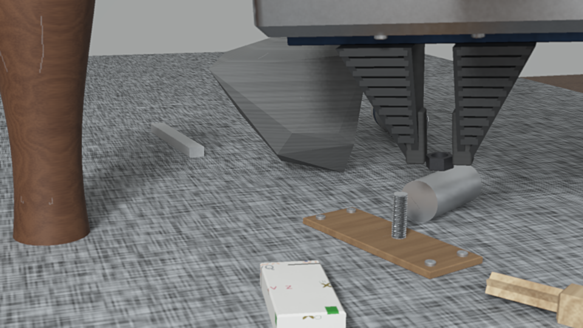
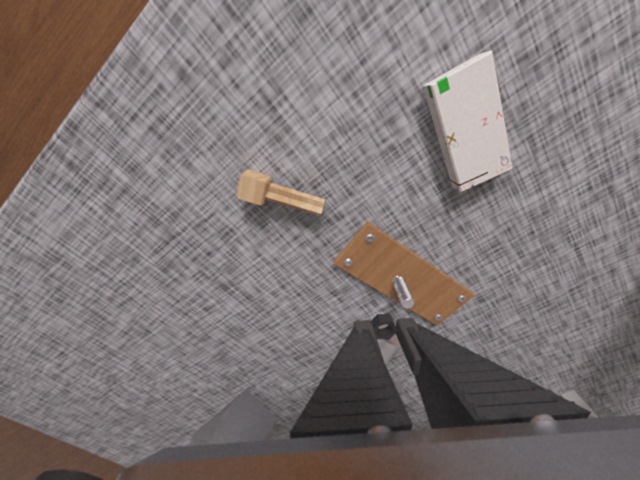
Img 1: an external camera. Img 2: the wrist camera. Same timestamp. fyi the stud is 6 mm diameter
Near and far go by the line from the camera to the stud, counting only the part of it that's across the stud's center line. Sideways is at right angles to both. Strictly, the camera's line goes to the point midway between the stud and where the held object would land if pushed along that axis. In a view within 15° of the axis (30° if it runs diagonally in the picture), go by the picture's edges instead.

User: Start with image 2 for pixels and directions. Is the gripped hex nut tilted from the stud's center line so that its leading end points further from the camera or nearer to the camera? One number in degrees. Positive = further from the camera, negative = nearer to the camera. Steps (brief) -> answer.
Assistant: Leading end at (381, 322)
10 mm back along its center line: (388, 340)
If it were straight, that would be at (386, 341)
The difference has a component of 0.7 px nearer to the camera
At about 1.76 px/mm, that's 0.7 / 1.76 = 0.4 mm
Its tail end leans asin(0.4 / 10) = 2° that way, so its leading end points further from the camera
Answer: 2

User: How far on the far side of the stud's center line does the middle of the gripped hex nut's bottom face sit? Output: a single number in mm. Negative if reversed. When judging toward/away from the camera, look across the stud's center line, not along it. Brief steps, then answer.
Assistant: Image 2: leading end at (381, 322), stud at (408, 304)
Image 1: leading end at (439, 167), stud at (400, 193)
Let g be the gap along the axis, d the offset away from image 2's camera, and s the offset to the right in image 2
s ≈ -13.9 mm
In image 2 it looks 3.6 mm out along the axis: 0.71 g + 0.71 d + 0.05 s = 3.6
In image 1 it looks 10.9 mm out along the axis: 0.96 g + 0.27 d - 0.05 s = 10.9
Solving: g = 12.4 mm, d = -6.4 mm
Answer: -6.4
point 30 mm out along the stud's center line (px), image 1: (403, 120)
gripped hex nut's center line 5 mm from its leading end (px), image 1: (439, 155)
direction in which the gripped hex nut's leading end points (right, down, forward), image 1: [0.06, 0.96, 0.29]
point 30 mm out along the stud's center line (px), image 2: (431, 359)
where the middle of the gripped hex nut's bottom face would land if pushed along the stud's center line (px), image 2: (376, 302)
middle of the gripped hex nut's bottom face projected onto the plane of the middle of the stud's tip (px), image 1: (438, 197)

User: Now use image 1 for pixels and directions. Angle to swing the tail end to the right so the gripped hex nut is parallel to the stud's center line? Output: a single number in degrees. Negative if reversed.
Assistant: 4

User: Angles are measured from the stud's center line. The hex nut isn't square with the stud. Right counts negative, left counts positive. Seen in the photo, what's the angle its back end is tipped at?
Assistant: 4°
